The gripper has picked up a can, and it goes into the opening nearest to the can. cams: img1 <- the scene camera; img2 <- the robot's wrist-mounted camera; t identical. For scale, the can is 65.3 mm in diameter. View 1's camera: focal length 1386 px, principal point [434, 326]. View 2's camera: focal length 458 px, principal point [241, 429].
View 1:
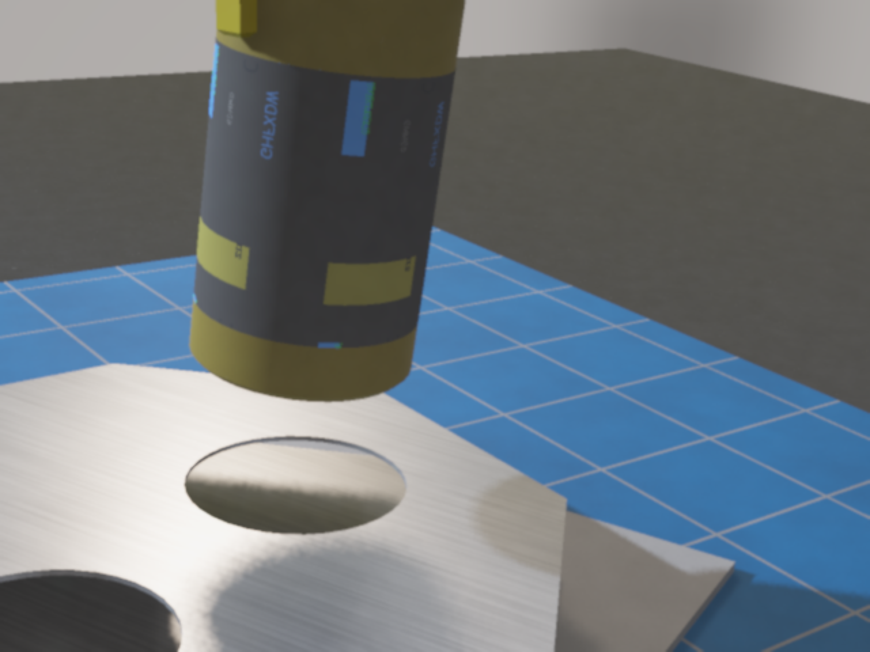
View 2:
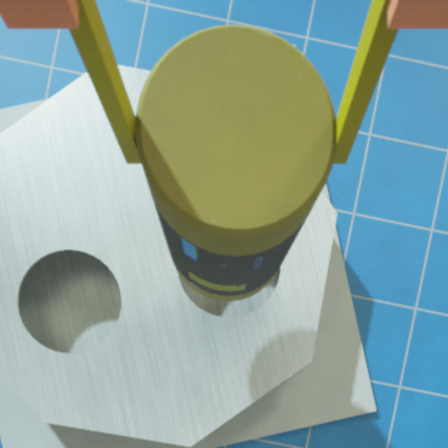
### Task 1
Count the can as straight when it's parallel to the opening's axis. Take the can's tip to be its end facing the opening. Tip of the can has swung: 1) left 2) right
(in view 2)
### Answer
1
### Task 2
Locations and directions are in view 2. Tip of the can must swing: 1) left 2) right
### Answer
2
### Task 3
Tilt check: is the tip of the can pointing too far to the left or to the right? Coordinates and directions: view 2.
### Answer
left
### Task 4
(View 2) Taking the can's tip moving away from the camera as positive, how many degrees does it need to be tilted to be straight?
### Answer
-4°
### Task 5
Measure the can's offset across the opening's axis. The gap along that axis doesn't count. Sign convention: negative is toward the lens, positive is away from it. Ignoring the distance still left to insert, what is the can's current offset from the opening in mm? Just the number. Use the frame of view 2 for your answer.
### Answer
-1
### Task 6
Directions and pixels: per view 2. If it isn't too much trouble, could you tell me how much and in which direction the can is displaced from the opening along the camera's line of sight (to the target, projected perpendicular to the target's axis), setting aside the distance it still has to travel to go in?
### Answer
1 mm toward the camera
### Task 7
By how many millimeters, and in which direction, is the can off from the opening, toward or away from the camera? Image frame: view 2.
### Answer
1 mm toward the camera
